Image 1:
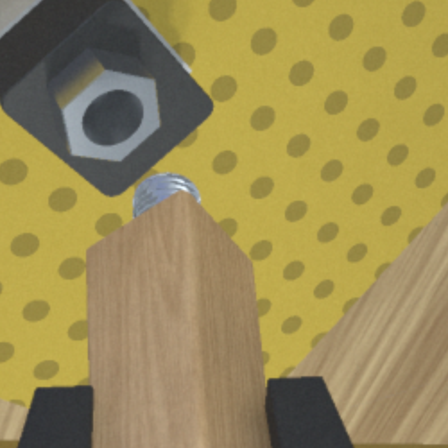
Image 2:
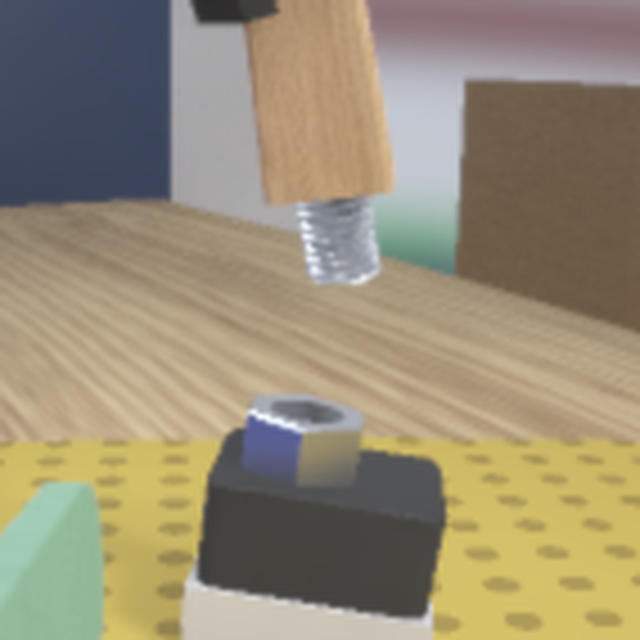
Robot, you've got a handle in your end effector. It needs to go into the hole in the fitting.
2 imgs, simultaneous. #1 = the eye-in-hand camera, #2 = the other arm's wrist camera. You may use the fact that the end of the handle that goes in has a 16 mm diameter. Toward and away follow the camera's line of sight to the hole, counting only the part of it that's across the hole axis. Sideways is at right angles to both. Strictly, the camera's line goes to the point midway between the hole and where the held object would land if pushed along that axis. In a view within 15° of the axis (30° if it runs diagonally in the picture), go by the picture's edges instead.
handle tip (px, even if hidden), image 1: [166, 198]
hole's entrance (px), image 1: [113, 118]
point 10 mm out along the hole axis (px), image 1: [126, 138]
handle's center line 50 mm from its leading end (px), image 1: [177, 361]
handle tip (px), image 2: [344, 274]
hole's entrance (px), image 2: [307, 411]
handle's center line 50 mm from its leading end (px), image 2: [311, 48]
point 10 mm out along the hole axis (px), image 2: [314, 368]
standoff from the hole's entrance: 32.1 mm
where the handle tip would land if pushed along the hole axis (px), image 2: [322, 414]
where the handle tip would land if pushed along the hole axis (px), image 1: [118, 127]

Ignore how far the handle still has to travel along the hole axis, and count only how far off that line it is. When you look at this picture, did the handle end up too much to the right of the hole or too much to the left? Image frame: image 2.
right

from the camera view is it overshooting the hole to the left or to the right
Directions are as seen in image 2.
to the right

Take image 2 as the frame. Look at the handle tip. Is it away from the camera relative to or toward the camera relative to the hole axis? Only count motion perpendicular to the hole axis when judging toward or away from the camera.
toward

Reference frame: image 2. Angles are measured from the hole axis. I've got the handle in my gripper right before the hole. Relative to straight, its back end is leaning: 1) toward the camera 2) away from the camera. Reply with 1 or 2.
1

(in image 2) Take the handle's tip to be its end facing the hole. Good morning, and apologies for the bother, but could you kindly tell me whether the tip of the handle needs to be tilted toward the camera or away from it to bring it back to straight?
Toward

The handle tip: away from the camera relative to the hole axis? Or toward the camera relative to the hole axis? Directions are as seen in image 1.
away

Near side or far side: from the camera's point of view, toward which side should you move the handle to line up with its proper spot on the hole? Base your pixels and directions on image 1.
Near side
